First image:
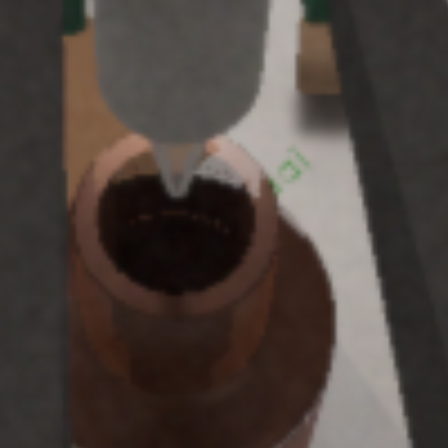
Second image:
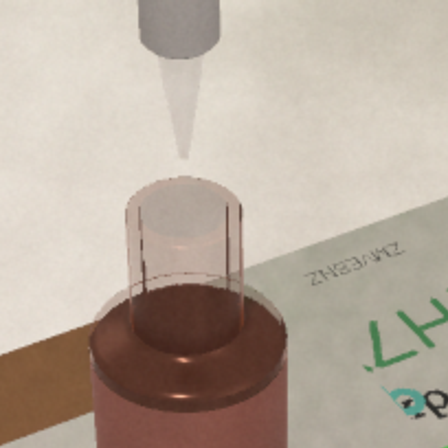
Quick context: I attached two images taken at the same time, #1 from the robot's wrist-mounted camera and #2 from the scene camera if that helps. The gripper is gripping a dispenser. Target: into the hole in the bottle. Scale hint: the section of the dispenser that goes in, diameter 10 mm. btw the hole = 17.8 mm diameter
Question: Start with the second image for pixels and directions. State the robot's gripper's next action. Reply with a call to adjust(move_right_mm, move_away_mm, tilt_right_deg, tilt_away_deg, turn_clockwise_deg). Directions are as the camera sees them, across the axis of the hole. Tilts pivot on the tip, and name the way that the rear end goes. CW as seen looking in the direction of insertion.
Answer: adjust(-0.4, -1.5, 0, 0, 0)
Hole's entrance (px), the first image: (175, 218)
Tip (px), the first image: (177, 188)
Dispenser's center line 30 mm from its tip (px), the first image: (179, 56)
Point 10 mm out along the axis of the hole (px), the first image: (176, 182)
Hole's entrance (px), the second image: (183, 210)
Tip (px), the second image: (183, 156)
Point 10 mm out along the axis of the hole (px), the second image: (182, 169)
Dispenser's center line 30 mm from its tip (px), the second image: (179, 23)
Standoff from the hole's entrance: 12.0 mm
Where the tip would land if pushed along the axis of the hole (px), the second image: (185, 206)
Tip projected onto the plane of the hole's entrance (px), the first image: (176, 231)
